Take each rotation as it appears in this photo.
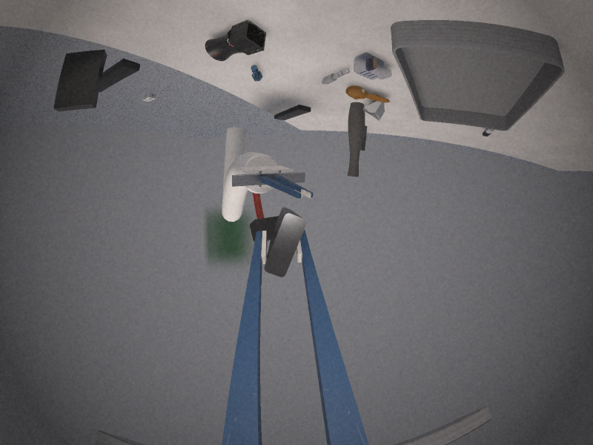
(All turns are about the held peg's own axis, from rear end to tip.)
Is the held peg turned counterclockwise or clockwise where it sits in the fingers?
Clockwise

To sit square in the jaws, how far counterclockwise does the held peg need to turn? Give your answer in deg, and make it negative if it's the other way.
24
